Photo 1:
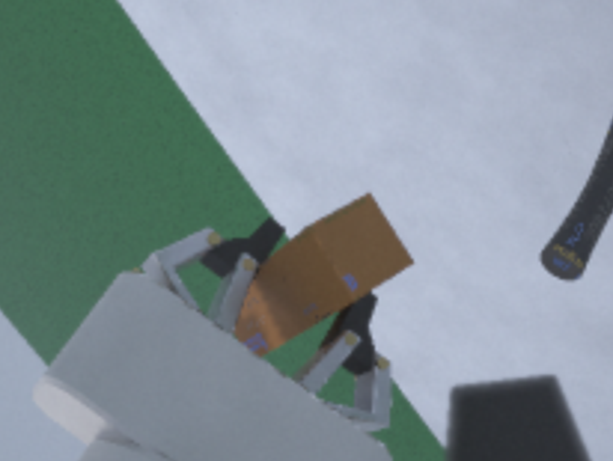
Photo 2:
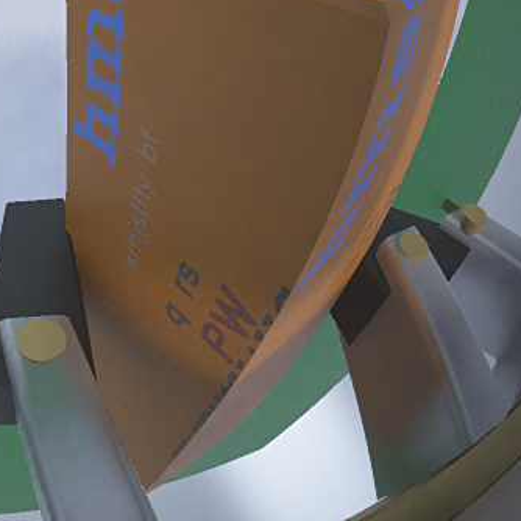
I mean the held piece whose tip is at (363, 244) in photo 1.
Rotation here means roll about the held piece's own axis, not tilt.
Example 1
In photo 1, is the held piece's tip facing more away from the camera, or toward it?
toward
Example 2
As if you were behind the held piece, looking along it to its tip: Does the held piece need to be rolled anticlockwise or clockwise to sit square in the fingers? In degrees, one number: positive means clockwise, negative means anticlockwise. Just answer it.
25
